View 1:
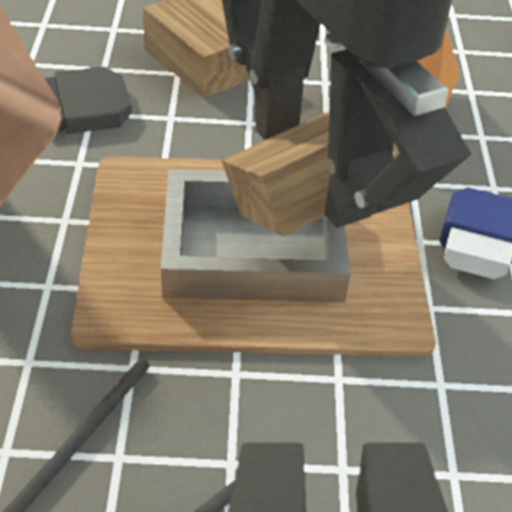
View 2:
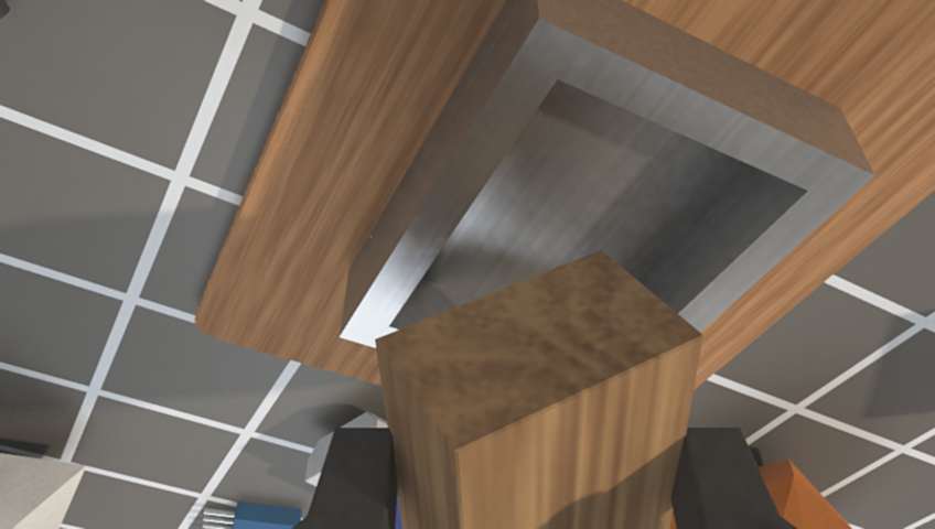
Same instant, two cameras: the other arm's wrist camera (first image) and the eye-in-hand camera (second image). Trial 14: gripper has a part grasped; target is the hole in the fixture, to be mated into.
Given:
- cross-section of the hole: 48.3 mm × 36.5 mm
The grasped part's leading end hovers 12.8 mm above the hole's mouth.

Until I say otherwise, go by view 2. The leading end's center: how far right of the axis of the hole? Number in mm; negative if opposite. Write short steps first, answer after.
Leading end at (496, 413), hole at (580, 264)
Gap along the axis ≈ 12.8 mm
Pushed straight in, it lands at (494, 341)
Its miss has a component of 91.1 px left
Scale that way ≈ 6.97 px/mm
Offset = 91.1 / 6.97 = 13.1 mm
Final answer: -13.1

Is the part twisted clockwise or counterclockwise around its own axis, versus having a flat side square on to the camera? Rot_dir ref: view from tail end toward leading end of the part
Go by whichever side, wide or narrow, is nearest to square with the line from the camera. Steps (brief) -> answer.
Across its leading end, its midline runs from (391, 461) to (591, 369)
Square to the camera, that would run from (406, 488) to (585, 339)
So it's rolled about 24° clockwise
Final answer: Clockwise

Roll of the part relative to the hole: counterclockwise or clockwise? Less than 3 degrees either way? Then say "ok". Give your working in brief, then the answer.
Across its leading end, its midline runs from (391, 461) to (591, 369)
Matched to the hole, that would run from (398, 418) to (580, 408)
So it's rolled about 27° counterclockwise
Final answer: Counterclockwise

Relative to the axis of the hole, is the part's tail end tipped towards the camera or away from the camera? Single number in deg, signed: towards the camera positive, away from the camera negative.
7

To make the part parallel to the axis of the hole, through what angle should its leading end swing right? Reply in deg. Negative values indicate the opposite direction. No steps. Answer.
30

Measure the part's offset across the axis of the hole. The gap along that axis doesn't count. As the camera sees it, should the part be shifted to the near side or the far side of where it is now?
the near side

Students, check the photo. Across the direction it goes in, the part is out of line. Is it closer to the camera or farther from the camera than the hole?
Farther
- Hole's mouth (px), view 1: (255, 218)
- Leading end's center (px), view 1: (320, 196)
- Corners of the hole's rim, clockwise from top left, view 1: (184, 180), (324, 184), (331, 260), (179, 256)
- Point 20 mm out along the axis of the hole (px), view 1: (258, 172)
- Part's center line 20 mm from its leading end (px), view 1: (302, 139)
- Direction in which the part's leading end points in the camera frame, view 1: [0.32, 0.87, 0.38]
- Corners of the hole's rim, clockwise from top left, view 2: (557, 79), (808, 190), (596, 390), (388, 326)
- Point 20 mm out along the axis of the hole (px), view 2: (596, 384)
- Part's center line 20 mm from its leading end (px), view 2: (579, 515)
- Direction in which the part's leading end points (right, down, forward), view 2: [-0.49, -0.51, 0.71]
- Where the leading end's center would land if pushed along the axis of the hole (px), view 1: (316, 225)

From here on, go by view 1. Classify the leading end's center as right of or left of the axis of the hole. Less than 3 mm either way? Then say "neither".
Right

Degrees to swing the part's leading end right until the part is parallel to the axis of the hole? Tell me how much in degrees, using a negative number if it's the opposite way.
-24
